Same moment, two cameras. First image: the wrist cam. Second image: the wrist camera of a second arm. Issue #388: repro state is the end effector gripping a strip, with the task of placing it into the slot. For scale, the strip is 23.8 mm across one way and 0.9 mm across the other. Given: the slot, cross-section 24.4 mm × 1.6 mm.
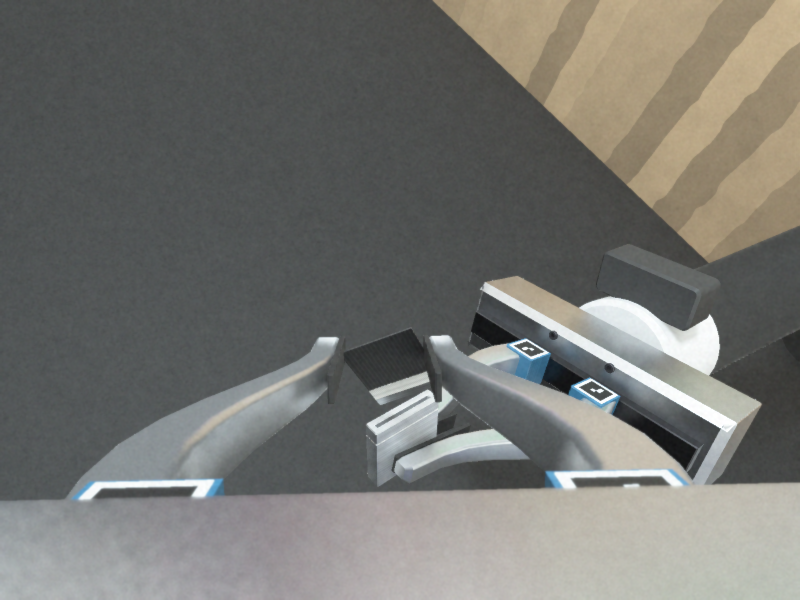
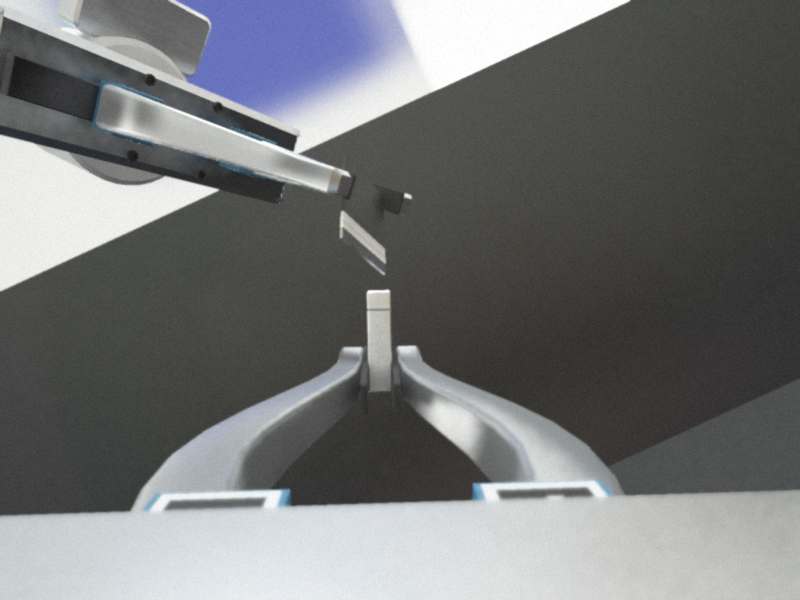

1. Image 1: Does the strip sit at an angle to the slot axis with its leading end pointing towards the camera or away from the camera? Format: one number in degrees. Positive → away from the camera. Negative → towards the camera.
17
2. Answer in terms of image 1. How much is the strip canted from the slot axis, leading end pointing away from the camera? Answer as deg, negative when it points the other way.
17
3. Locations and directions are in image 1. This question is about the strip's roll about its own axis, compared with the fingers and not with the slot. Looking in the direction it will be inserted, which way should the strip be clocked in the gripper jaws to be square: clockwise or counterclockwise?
Clockwise
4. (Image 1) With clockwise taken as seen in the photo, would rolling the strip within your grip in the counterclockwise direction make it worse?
Yes
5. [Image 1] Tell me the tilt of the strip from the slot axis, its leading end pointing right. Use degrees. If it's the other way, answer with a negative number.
20
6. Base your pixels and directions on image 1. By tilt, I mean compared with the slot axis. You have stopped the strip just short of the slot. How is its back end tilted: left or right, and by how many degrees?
Left, 20°
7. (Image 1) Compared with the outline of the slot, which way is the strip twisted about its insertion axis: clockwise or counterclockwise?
It's twisted clockwise.
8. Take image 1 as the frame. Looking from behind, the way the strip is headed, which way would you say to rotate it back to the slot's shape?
Counterclockwise.
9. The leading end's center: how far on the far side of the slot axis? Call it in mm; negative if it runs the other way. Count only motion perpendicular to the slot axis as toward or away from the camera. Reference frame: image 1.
-3.5
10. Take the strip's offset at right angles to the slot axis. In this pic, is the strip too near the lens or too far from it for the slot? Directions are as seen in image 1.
Too near
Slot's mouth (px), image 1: [403, 410]
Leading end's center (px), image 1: [411, 393]
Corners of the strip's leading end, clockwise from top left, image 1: [380, 402], [442, 381], [443, 383], [380, 405]
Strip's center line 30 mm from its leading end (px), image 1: [378, 346]
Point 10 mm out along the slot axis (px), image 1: [403, 390]
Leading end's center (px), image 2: [363, 257]
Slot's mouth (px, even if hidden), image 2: [378, 294]
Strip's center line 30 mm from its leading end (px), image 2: [364, 184]
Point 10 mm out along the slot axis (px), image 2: [378, 262]
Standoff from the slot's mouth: 11.8 mm
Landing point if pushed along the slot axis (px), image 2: [364, 294]
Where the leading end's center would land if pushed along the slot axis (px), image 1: [410, 417]
